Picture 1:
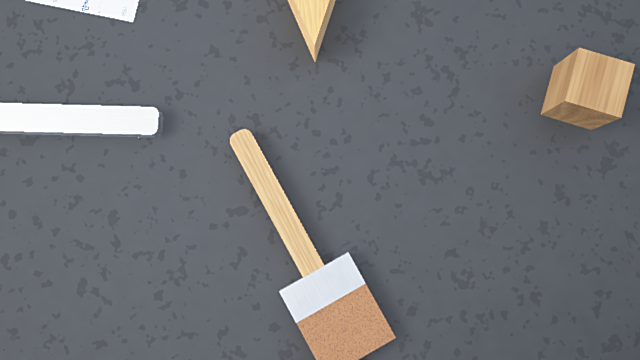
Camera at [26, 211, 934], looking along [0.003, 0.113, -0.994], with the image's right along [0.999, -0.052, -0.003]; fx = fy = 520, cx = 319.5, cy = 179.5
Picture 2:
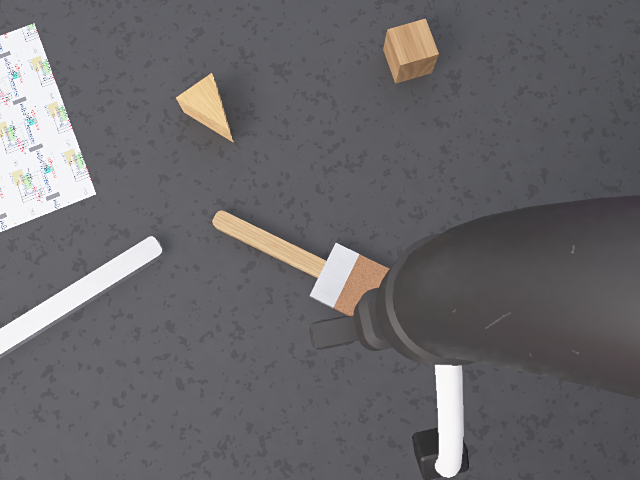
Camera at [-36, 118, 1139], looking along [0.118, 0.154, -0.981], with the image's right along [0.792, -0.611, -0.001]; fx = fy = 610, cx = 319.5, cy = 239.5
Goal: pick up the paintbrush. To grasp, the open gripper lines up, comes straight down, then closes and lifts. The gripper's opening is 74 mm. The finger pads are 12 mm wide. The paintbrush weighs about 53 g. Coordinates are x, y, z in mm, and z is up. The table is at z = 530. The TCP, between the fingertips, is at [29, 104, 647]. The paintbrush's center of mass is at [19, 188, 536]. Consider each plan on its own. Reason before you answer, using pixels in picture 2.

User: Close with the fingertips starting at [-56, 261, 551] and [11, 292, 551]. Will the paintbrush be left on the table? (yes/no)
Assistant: Open fingertips: [215, 255] and [251, 191]
Their height above the table: 21 mm
Way in: clear.
Between the pads: nothing. They close 9 mm short of it.
Answer: yes

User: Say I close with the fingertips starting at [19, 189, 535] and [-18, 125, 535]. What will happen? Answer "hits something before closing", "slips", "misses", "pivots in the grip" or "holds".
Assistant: Open fingertips: [321, 268] and [331, 343]
Their height above the table: 5 mm
Way in: a finger hits the paintbrush at [326, 265].
Answer: hits something before closing

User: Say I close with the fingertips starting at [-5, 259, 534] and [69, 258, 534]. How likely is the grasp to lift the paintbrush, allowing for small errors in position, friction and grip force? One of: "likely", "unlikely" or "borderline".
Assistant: Open fingertips: [260, 229] and [318, 187]
Their height above the table: 4 mm
Way in: a finger hits the paintbrush at [261, 233].
Answer: unlikely

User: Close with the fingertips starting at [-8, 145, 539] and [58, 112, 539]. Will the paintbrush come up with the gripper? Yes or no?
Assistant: Open fingertips: [326, 320] and [400, 305]
Their height above the table: 9 mm
Way in: clear.
The fingers overlap it by 3 mm from their tips.
They meet a corner or a slope.
That's too steep for friction to hold.
Answer: No

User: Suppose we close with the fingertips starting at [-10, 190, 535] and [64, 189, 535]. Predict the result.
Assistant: Open fingertips: [297, 285] and [356, 241]
Their height above the table: 5 mm
Way in: clear.
The fingers overlap it by 8 mm from their tips.
Width at the pads: 48 mm
Once gripped, the pads press on it about 20° from head-on.
Weight: about 53 g
Center of mass: [322, 269], 9 mm horizontally from the middle of where it's gripped
The pads can hold that.
Answer: It's held firmly, and lifts cleanly.
